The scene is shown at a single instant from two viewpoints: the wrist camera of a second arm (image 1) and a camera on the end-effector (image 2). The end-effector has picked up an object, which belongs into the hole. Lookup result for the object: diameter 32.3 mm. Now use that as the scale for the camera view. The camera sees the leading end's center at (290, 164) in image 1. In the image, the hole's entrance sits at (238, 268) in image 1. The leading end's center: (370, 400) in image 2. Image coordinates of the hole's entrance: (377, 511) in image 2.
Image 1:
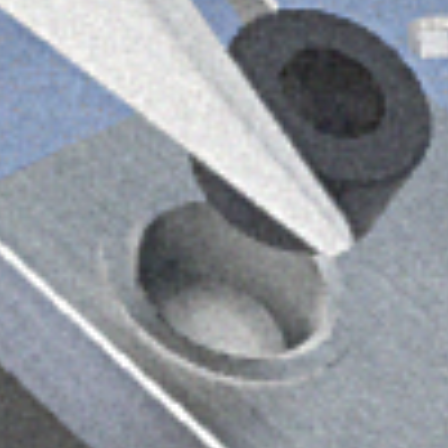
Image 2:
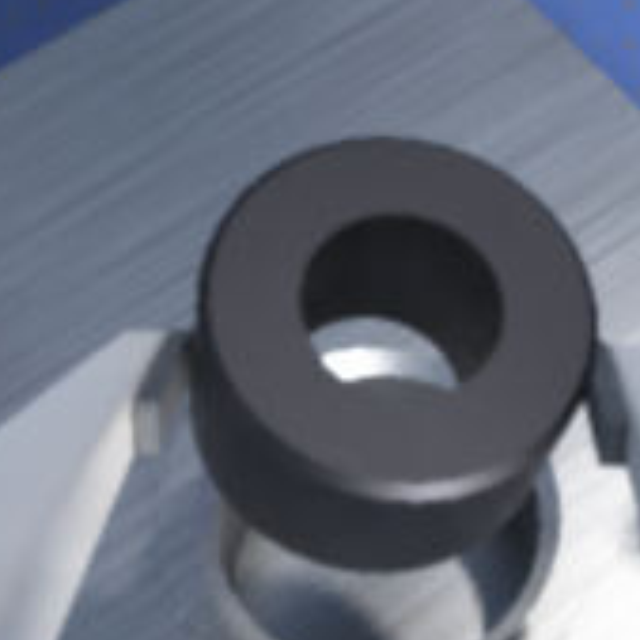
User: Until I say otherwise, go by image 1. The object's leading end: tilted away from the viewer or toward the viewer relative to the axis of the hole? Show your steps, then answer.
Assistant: If it were straight, the object would be seen about 49° from end-on
It's seen about 40° from end-on
Its rear end leans 49 - 40 = 9° toward the viewer, so its leading end points away from the viewer
Answer: away
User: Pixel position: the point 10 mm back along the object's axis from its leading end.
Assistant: (312, 127)
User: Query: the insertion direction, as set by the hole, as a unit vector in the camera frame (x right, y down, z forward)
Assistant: [-0.43, 0.61, 0.66]
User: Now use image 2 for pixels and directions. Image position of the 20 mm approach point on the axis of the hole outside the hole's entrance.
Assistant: (374, 426)
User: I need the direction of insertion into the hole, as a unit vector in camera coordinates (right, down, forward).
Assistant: [-0.03, 0.49, 0.87]
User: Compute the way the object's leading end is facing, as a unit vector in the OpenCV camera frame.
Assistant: [-0.18, 0.44, 0.88]
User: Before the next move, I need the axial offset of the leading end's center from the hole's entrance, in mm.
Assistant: 26.1
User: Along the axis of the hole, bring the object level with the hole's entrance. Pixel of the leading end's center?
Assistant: (375, 514)
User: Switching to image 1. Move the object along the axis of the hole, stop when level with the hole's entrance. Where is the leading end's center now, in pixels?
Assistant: (236, 267)
